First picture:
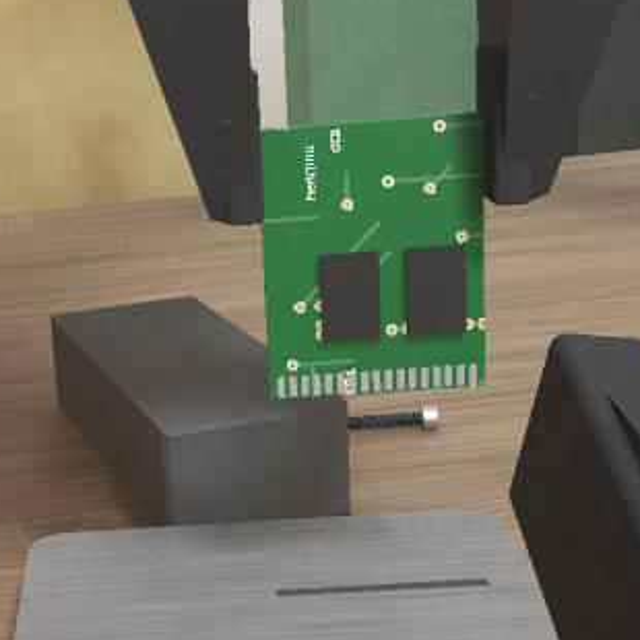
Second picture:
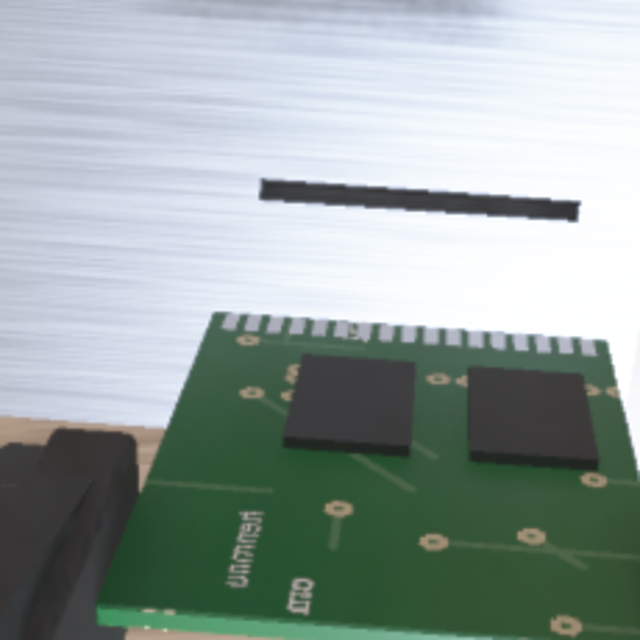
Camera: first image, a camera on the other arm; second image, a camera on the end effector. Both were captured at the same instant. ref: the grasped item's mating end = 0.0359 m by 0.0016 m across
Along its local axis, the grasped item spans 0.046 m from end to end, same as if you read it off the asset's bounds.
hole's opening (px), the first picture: [381, 587]
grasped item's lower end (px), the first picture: [376, 391]
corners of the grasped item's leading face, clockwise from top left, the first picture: [269, 397], [482, 383], [485, 385], [270, 400]
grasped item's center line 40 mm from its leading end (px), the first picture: [369, 157]
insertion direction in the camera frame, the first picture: [0.09, 0.96, 0.27]
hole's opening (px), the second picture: [419, 200]
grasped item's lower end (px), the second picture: [409, 332]
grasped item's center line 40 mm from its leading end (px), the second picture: [390, 582]
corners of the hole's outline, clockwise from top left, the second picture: [259, 178], [581, 200], [578, 222], [259, 200]
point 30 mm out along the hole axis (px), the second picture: [411, 301]
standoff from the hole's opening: 37 mm
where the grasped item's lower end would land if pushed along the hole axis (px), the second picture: [419, 202]
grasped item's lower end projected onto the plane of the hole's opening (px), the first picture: [381, 588]
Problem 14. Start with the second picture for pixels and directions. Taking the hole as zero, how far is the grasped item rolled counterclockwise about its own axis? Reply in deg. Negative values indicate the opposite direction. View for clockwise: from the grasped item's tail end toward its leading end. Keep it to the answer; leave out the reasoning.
0.0
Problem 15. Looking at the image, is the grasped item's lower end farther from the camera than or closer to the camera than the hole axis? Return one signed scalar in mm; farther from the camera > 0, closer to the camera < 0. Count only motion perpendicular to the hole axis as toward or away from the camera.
0
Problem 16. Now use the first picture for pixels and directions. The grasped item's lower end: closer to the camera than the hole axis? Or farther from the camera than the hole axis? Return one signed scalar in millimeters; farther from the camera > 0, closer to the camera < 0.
0
